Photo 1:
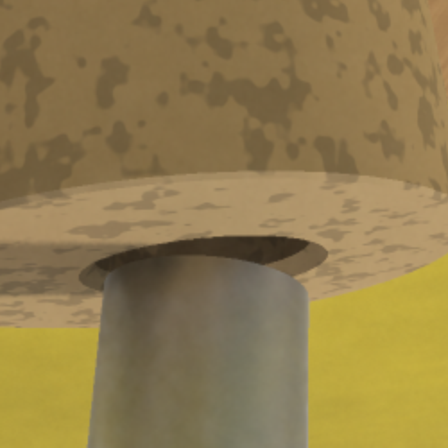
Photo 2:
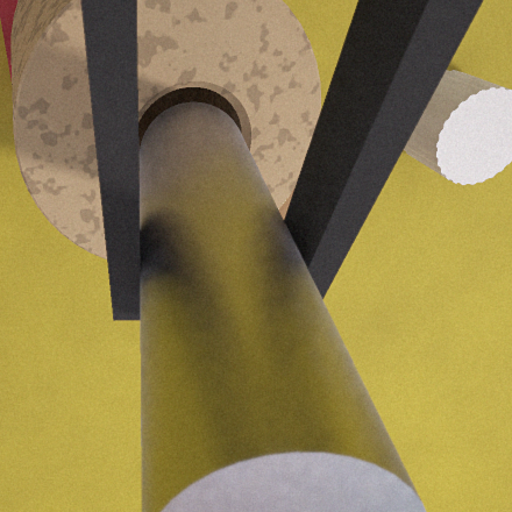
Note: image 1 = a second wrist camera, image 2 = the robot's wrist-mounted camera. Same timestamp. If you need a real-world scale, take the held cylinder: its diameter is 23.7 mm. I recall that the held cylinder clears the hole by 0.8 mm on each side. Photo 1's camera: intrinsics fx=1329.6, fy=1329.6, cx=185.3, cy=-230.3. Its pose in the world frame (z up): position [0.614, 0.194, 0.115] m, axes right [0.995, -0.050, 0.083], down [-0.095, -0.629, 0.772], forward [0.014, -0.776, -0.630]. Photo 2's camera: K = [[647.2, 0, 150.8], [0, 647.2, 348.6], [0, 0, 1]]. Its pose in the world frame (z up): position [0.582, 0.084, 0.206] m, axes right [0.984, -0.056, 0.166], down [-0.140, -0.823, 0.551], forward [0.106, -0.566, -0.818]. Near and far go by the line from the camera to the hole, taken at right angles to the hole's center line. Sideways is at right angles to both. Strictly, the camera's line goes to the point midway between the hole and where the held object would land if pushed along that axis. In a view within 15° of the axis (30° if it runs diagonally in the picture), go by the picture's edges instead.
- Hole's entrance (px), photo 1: (203, 267)
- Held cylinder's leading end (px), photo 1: (206, 292)
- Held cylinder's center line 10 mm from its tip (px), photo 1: (200, 384)
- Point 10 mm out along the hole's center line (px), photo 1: (212, 360)
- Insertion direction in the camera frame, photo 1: [-0.09, -0.84, 0.54]
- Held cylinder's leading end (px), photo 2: (191, 156)
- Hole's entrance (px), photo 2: (189, 146)
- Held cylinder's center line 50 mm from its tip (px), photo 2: (213, 251)
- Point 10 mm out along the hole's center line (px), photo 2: (199, 166)
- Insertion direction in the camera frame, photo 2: [-0.17, -0.64, 0.75]
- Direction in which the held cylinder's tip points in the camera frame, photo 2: [-0.02, -0.55, 0.83]
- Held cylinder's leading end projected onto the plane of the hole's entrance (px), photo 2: (189, 152)
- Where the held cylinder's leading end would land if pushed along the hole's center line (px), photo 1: (204, 270)

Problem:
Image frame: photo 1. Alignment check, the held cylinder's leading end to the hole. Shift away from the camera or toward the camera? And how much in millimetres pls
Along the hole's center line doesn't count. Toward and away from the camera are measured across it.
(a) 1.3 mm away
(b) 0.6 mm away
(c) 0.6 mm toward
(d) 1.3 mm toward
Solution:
d

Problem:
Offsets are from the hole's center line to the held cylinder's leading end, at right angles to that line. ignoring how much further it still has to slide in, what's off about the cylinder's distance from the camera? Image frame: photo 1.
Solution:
it's too far

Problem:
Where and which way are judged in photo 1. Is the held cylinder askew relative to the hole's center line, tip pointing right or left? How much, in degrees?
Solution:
Right, 9°

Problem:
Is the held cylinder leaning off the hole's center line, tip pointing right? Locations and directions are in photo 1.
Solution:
Yes

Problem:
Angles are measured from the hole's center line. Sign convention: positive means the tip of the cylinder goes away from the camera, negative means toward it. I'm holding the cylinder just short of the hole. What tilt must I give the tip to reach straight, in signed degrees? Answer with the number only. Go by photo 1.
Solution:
-8

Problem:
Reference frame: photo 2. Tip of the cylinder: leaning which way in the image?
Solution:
Right
